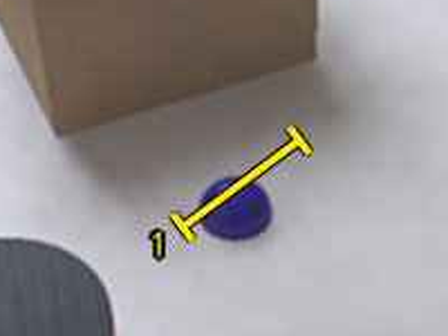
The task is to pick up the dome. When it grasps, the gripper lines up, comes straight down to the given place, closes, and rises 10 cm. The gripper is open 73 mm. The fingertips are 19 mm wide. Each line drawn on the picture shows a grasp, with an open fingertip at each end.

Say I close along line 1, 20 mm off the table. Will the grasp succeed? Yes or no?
No
